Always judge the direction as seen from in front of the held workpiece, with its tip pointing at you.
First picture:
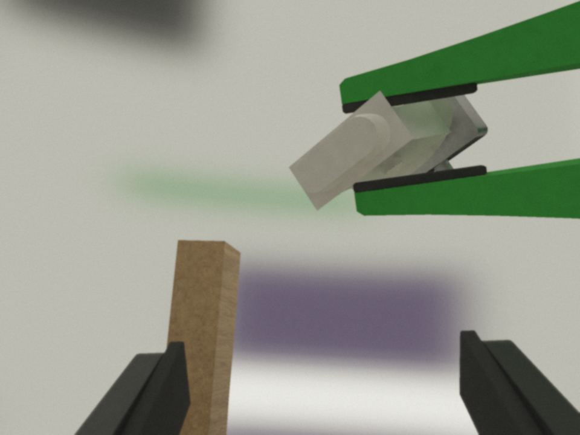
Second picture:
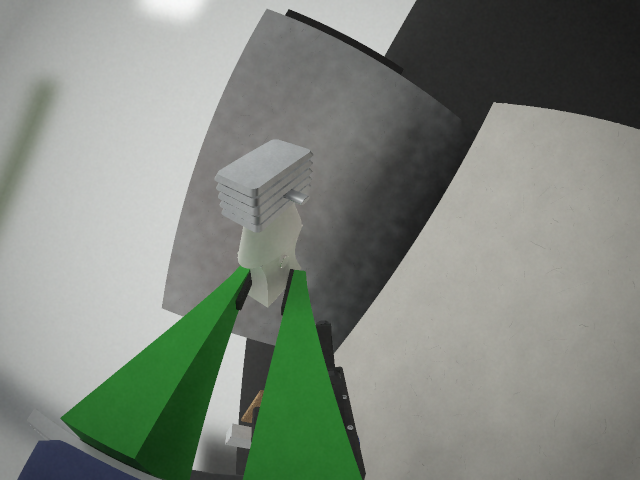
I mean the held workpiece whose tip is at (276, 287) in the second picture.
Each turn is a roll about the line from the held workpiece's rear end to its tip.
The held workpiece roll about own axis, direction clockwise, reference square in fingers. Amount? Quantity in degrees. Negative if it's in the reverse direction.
-28.1
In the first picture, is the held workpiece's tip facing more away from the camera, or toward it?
Toward
